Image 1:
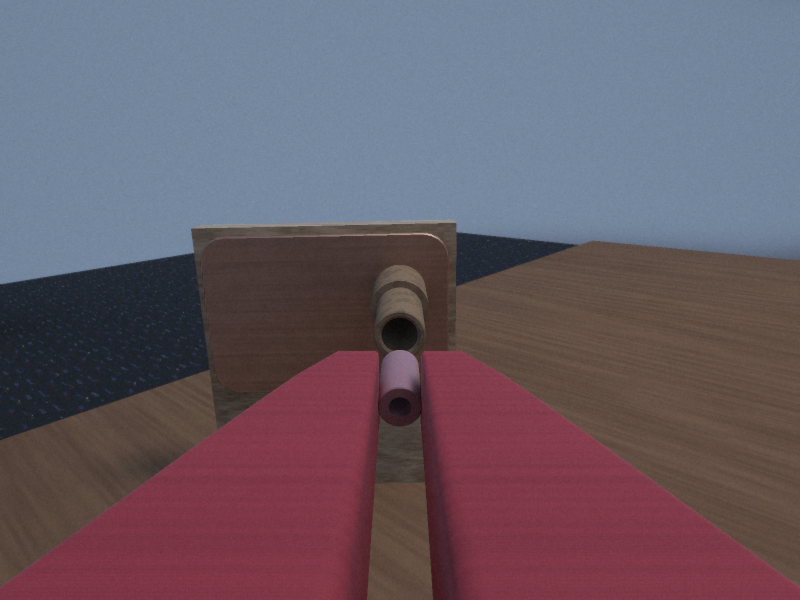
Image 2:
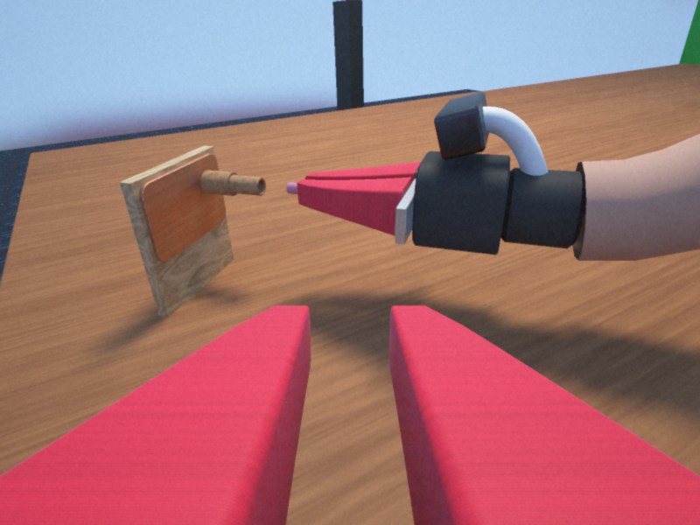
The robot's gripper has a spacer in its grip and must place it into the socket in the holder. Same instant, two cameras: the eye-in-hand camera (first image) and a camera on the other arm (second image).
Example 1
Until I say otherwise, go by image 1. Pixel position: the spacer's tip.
(399, 367)
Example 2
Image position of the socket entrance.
(399, 336)
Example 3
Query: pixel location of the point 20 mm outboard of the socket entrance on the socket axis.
(399, 367)
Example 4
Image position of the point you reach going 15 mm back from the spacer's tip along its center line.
(399, 399)
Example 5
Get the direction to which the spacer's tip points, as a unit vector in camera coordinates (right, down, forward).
[0.00, -0.27, 0.96]
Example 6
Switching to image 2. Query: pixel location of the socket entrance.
(261, 186)
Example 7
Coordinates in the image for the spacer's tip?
(288, 188)
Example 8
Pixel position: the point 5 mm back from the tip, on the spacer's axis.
(295, 188)
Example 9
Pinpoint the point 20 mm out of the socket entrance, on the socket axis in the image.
(287, 188)
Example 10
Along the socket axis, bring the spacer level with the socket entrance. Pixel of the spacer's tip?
(261, 185)
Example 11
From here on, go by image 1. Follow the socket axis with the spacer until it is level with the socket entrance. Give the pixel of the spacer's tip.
(399, 333)
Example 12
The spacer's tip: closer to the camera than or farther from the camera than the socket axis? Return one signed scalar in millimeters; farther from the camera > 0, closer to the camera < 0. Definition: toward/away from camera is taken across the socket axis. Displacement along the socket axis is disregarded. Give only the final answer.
-0.6
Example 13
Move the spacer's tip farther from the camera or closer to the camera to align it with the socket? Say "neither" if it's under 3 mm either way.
neither
